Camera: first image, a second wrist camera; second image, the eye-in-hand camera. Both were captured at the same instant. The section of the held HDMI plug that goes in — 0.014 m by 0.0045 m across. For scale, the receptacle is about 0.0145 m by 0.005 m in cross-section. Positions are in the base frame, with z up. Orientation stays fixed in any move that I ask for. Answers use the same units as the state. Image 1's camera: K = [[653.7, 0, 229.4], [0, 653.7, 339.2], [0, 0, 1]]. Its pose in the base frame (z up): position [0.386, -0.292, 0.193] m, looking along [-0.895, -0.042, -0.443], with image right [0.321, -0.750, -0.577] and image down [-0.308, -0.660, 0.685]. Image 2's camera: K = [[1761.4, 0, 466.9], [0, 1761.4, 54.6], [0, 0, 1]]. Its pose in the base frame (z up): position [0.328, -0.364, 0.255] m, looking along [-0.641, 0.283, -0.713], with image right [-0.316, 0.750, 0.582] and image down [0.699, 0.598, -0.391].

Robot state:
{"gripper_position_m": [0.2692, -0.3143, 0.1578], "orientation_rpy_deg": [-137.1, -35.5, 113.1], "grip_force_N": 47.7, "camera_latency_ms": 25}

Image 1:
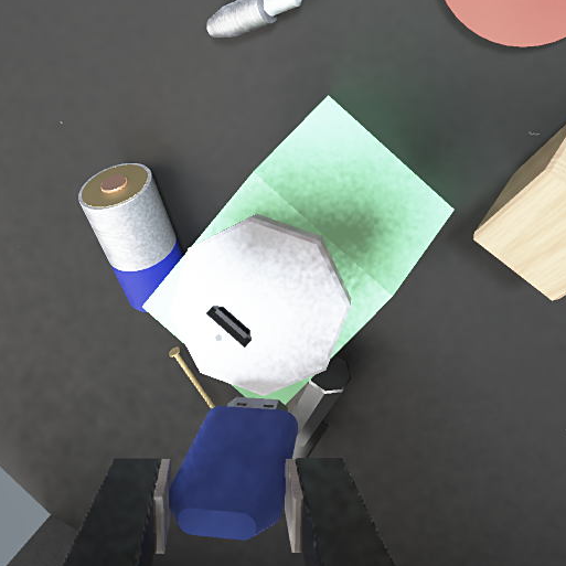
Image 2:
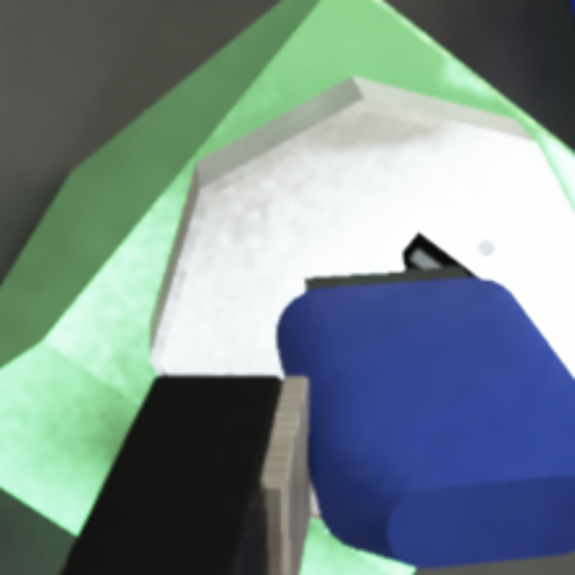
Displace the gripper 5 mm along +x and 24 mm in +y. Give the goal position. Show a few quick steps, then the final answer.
Now at [0.2692, -0.3143, 0.1578]
Move by [0.0050, 0.0240, 0.0000]
x: 0.2692 + 0.0050 = 0.2742
y: -0.3143 + 0.0240 = -0.2903
z: 0.1578 + 0.0000 = 0.1578
So: [0.2742, -0.2903, 0.1578]
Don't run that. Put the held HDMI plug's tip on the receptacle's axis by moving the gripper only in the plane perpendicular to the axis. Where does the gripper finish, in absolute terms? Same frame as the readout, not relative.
[0.2697, -0.2977, 0.1573]
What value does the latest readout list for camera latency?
25 ms
